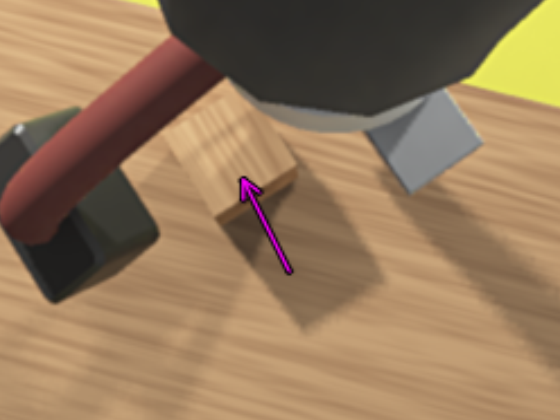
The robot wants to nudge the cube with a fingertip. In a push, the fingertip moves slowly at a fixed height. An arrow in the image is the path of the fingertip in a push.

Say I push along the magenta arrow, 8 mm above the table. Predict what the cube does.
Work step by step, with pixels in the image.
The push goes from (289, 271) to (243, 179).
In the image, it goes mostly up.
The center of mass is at (232, 156).
The push's line passes through the center of mass.
Pushing up, through the center of mass, slides it with almost no turn.
Answer: It slides along with almost no turn.
